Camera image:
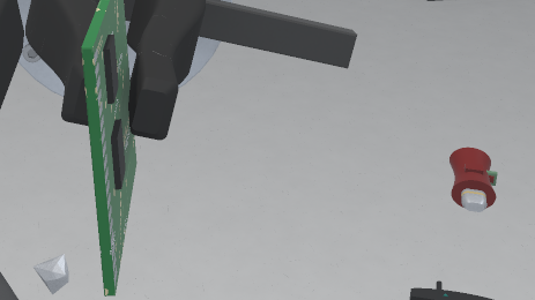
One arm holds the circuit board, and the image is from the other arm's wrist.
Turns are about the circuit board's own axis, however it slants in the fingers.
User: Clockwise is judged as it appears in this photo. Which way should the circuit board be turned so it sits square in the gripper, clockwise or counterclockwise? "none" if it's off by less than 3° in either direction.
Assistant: Clockwise
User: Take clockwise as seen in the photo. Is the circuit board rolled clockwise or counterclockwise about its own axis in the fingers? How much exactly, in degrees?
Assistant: Counterclockwise, 18°
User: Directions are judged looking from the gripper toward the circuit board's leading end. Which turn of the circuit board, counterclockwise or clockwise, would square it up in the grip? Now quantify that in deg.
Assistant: Counterclockwise, 18°
